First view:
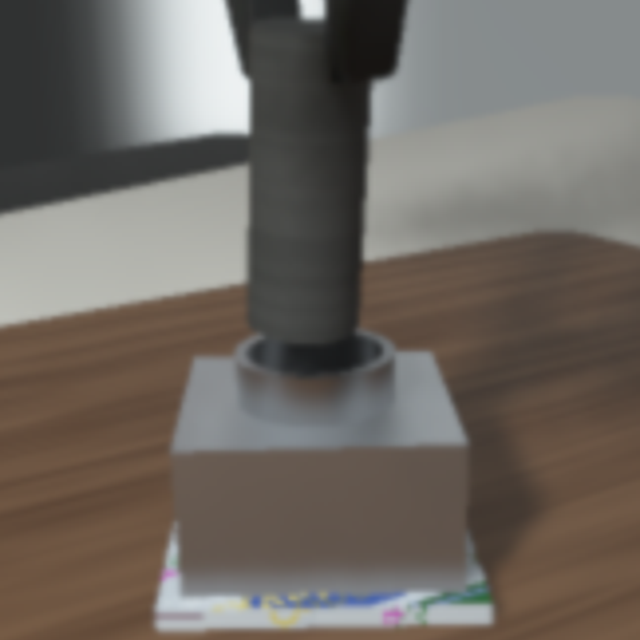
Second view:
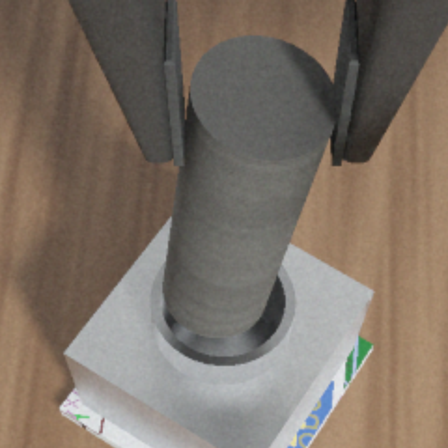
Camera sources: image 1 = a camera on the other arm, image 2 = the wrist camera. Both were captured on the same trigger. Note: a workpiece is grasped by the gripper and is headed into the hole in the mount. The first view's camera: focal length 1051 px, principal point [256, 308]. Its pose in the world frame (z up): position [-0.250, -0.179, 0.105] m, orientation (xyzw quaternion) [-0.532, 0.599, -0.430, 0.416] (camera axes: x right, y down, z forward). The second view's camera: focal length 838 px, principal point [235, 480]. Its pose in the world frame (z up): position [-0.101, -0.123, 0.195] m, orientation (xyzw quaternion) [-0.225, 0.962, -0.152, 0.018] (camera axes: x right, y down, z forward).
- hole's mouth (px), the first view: [314, 350]
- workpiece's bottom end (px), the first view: [303, 320]
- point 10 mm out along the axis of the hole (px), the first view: [313, 299]
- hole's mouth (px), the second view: [223, 299]
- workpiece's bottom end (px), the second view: [215, 290]
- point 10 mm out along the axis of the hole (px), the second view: [224, 274]
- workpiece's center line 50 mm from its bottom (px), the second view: [260, 114]
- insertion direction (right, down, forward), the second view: [-0.03, 0.30, 0.95]
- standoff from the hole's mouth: 5.7 mm
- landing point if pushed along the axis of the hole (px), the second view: [214, 304]
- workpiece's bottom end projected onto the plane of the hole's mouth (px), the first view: [304, 349]
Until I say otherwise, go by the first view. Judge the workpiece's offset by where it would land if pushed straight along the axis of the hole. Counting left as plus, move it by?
-1.9 mm
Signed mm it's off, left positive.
1.9 mm
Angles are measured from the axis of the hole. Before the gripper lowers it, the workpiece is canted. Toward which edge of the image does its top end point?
Right
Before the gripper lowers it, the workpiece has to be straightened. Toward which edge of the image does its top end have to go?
Left
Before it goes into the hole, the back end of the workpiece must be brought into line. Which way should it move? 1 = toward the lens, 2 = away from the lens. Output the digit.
2
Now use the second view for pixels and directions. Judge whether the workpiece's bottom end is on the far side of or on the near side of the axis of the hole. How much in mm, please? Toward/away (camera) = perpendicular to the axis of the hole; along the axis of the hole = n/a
near side, 1.2 mm
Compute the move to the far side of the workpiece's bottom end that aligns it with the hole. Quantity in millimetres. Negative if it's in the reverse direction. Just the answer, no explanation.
1.2
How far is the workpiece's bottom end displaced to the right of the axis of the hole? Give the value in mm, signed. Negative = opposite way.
-1.7
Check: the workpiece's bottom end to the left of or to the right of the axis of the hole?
left
